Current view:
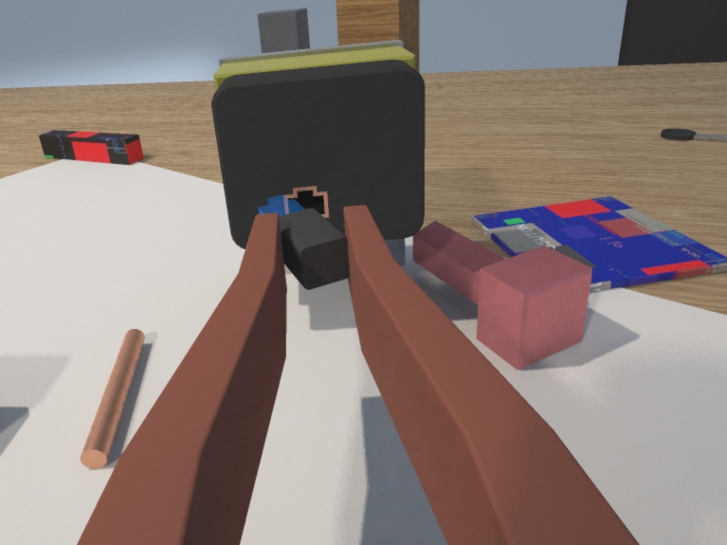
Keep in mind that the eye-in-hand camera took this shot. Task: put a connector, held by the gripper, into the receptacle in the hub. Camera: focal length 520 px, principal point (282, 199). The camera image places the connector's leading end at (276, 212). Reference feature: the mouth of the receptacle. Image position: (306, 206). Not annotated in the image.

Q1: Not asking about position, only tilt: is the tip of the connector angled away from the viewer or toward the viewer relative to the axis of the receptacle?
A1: Away

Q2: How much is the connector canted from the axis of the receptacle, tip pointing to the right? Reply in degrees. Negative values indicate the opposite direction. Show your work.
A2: Tip at (276, 212)
30 mm back along its center line: (316, 253)
If it were straight, that would be at (274, 260)
The difference has a component of 42.5 px to the right
At about 3.87 px/mm, that's 42.5 / 3.87 = 11.0 mm
Its tail end leans asin(11.0 / 30) = 22° that way, so its tip points to the left
So: -22

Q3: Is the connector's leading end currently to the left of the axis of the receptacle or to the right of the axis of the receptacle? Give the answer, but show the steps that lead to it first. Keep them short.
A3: Tip at (276, 212), receptacle at (306, 206)
Gap along the axis ≈ 9.2 mm
Pushed straight in, it lands at (277, 201)
Its miss has a component of 28.7 px to the left
Scale that way ≈ 3.05 px/mm
Offset = 28.7 / 3.05 = 9.4 mm
So: Left

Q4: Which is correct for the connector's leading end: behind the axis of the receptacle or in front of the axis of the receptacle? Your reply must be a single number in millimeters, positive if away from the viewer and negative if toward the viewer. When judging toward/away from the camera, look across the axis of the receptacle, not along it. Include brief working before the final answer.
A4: Tip at (276, 212), receptacle at (306, 206)
Gap along the axis ≈ 9.2 mm
Pushed straight in, it lands at (277, 201)
Its miss has a component of 5.4 px toward the viewer
Scale that way ≈ 2.81 px/mm
Offset = 5.4 / 2.81 = 1.9 mm
So: -1.9

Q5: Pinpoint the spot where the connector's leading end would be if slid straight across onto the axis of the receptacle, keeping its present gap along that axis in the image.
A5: (307, 218)
